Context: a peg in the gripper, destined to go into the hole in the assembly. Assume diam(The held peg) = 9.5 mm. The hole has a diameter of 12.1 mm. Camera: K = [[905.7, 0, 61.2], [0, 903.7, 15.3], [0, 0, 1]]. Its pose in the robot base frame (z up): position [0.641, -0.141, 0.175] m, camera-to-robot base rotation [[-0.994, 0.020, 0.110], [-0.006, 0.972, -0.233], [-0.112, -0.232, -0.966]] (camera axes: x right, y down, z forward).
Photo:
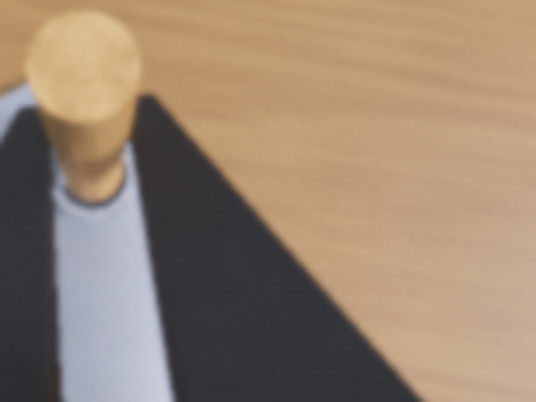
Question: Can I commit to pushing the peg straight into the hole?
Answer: Yes. It's lined up and straight, so push it straight in.
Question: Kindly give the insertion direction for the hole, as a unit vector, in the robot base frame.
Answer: [0.08, 0.04, -1.00]
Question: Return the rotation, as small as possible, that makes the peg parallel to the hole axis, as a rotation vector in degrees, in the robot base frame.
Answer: [0, -1, 0]
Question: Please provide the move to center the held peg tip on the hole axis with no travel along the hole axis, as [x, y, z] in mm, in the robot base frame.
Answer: [0.0, 0.0, 0.0]
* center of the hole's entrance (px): (92, 174)
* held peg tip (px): (92, 170)
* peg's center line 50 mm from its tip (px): (87, 116)
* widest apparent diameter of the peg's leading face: 59 px
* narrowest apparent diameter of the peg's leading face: 58 px
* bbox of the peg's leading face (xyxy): [63, 141, 121, 200]
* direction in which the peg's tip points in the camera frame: [0.04, 0.28, 0.96]
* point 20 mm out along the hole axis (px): (92, 159)
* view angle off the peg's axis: 7°
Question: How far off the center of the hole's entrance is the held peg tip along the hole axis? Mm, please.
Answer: Hard to tell when looking along the axis: probably 0 to 8 mm. A side view would settle it.
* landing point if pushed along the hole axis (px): (92, 174)
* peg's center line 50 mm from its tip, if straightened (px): (94, 119)
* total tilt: 1°
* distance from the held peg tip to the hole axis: 0.0 mm
